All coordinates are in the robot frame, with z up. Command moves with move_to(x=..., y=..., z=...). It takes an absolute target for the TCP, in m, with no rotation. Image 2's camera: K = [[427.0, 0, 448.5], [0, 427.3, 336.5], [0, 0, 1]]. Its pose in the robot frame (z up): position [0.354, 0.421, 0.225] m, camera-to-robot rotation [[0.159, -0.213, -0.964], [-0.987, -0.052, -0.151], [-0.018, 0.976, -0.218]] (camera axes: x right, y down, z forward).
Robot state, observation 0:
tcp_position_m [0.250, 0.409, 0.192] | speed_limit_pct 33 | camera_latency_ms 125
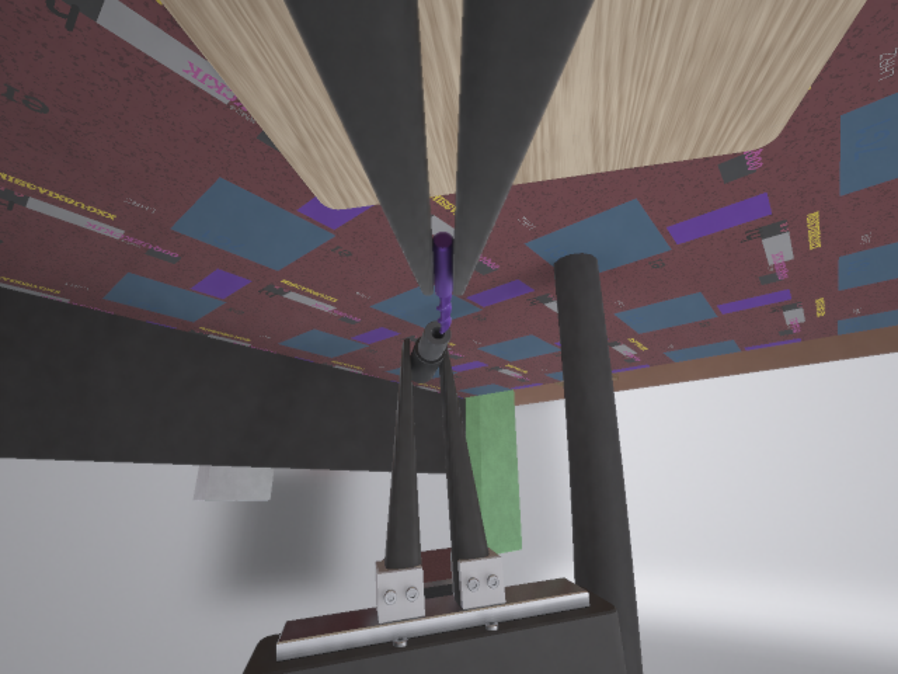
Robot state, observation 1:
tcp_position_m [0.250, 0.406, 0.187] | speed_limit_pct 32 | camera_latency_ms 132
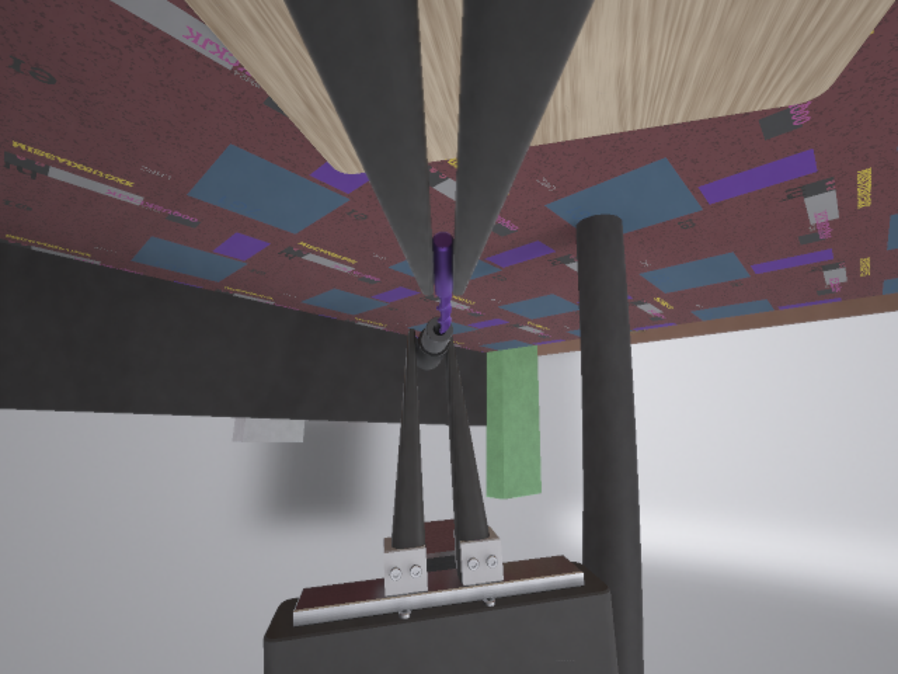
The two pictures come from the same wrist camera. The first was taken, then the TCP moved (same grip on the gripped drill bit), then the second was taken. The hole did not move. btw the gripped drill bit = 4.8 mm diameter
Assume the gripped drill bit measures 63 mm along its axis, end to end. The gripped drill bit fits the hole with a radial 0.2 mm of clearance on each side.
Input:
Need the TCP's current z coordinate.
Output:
0.187

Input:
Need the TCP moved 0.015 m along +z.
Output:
move_to(x=0.250, y=0.406, z=0.202)

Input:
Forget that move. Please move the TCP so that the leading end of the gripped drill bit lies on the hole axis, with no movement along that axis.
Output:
move_to(x=0.250, y=0.406, z=0.184)
